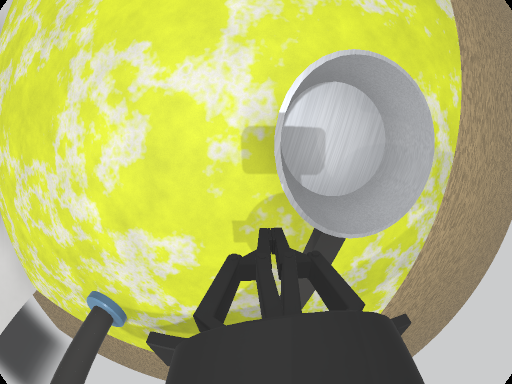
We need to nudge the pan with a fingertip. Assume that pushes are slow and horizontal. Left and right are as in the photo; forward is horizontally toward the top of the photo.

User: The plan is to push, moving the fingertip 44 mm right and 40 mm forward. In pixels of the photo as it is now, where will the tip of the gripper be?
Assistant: (337, 180)

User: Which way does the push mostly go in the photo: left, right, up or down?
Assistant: right

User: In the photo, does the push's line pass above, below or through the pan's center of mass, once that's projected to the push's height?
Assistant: Through it

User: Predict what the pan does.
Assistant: It slides along with almost no turn.
